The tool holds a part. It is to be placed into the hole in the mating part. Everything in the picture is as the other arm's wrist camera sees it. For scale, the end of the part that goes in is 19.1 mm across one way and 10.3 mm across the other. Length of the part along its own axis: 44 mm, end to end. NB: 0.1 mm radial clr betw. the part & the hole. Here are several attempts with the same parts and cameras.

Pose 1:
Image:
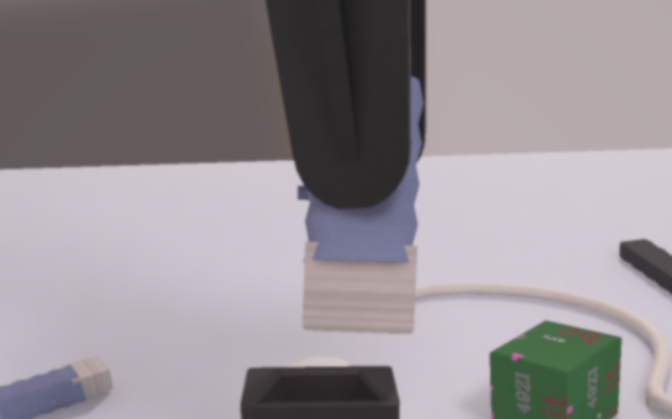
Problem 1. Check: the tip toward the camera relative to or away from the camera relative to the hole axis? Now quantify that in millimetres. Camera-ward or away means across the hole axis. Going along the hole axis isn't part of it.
away, 16.4 mm
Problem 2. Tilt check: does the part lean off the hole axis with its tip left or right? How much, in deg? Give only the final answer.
left, 2°
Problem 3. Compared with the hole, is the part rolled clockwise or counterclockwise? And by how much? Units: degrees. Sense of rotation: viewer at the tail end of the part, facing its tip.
clockwise, 1°
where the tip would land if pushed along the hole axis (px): [356, 345]

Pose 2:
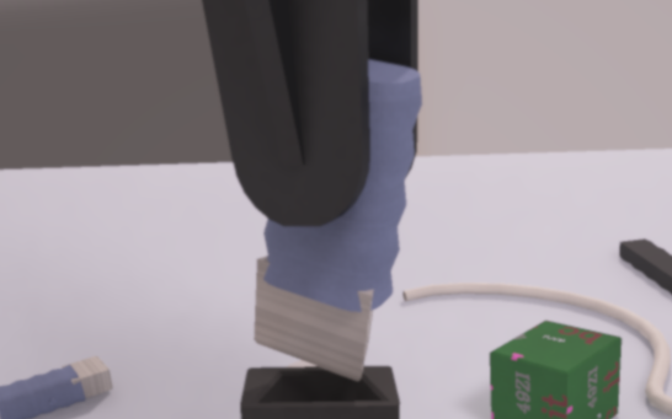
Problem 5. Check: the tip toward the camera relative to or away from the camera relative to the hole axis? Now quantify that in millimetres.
away, 4.7 mm
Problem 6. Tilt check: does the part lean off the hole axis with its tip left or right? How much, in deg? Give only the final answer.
left, 5°
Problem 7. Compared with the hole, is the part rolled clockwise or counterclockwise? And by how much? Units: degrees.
clockwise, 28°
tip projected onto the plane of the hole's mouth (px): [321, 372]

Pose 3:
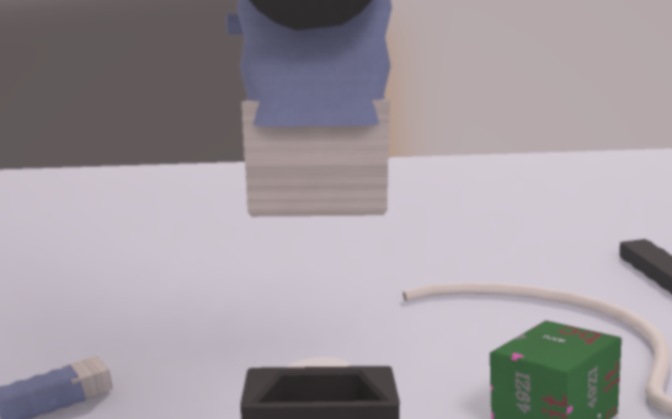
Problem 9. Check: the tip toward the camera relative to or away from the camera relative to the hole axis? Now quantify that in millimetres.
0.0 mm
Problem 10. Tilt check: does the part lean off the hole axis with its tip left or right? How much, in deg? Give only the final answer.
0°
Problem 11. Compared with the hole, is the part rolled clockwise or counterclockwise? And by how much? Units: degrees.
0°
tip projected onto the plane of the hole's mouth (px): [319, 385]

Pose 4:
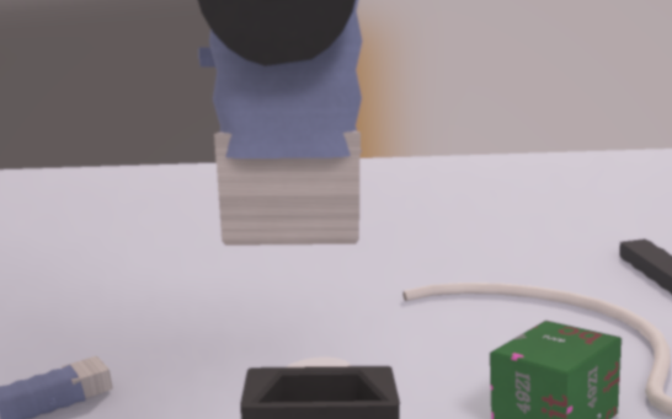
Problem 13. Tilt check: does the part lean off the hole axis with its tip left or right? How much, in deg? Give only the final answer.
0°
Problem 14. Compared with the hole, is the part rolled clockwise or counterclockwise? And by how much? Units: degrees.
0°
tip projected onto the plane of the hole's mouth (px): [295, 385]

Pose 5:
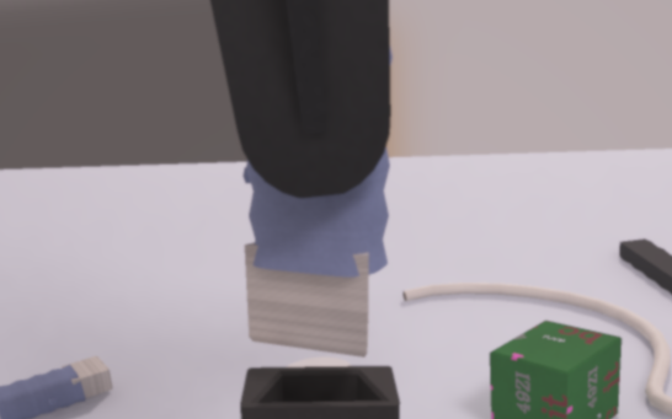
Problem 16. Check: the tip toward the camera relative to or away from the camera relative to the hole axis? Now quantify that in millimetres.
0.0 mm
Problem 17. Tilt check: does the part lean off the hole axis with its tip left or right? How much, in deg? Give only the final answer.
0°
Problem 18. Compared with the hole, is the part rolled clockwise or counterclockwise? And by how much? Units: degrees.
clockwise, 23°
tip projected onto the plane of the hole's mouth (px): [320, 385]

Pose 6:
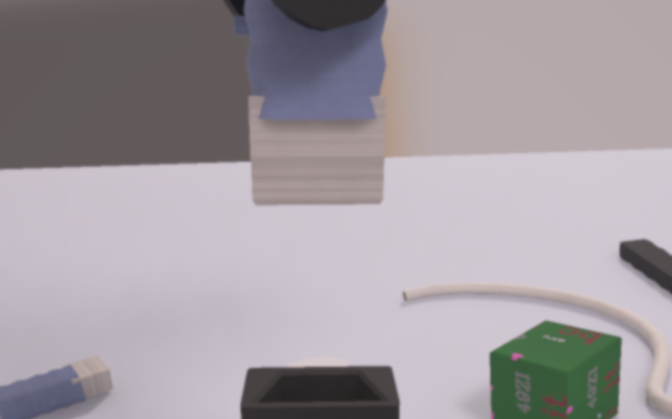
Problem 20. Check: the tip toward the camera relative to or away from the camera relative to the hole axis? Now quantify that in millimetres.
away, 7.3 mm
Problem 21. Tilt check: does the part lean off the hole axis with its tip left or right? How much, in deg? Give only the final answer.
left, 1°
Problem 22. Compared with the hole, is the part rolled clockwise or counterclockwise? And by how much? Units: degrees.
counterclockwise, 2°
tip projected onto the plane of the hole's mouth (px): [319, 366]

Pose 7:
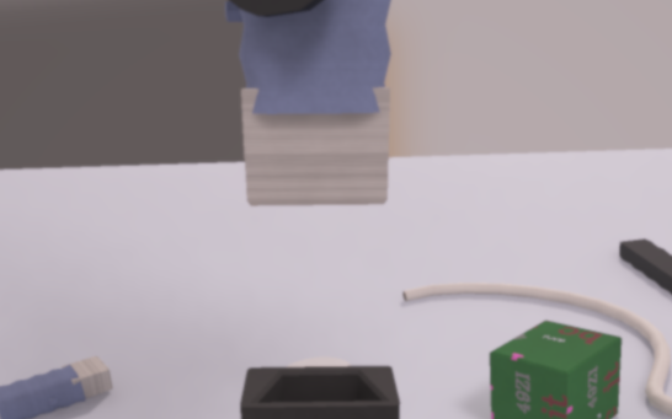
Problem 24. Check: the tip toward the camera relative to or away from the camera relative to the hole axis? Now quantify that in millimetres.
toward, 0.1 mm
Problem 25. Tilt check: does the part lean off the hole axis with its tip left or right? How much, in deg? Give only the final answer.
0°
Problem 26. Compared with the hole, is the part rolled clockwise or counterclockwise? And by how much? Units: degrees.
0°
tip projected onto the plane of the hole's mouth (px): [319, 385]

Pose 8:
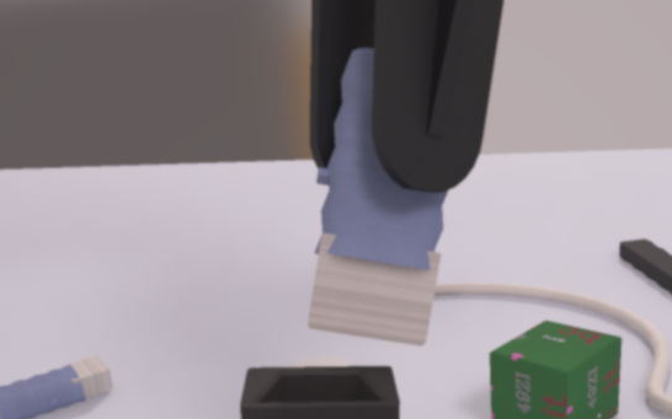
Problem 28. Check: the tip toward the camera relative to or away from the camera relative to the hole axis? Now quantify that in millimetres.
away, 7.8 mm
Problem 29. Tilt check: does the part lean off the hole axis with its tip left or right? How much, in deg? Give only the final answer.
left, 9°
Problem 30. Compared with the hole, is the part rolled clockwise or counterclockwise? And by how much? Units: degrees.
counterclockwise, 2°
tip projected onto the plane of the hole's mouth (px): [361, 365]
